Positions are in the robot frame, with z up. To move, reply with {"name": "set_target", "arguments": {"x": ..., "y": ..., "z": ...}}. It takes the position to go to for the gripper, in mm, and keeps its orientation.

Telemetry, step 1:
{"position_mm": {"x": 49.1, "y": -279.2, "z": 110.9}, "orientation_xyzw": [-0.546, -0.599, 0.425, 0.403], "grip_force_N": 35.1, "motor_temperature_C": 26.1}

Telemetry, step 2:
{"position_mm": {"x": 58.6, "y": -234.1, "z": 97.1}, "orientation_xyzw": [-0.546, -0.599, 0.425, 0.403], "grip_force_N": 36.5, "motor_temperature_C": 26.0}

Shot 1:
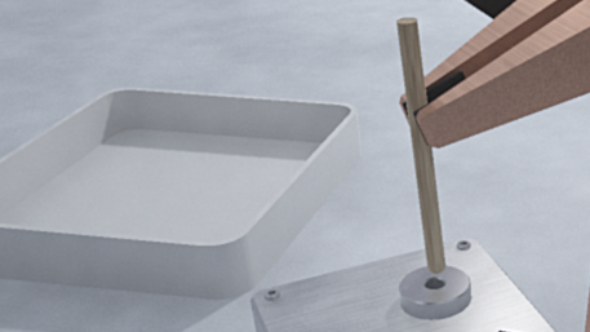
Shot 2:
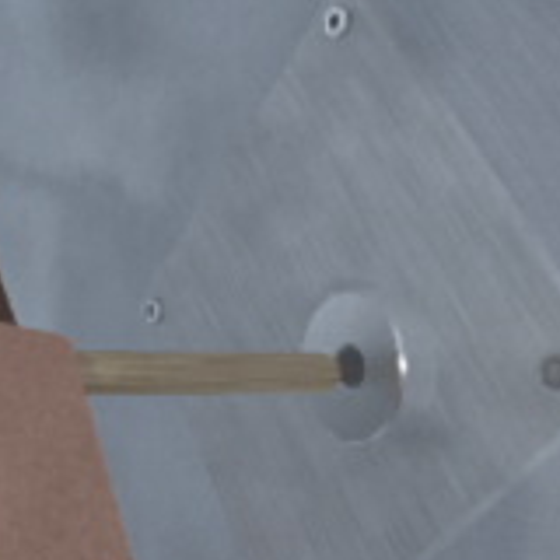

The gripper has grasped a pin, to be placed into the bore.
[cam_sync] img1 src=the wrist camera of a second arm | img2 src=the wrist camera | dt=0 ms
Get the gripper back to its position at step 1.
{"name": "set_target", "arguments": {"x": 49.1, "y": -279.2, "z": 110.9}}
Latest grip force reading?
36.5 N
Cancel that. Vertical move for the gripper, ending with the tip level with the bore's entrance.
{"name": "set_target", "arguments": {"x": 58.6, "y": -234.1, "z": 94.4}}
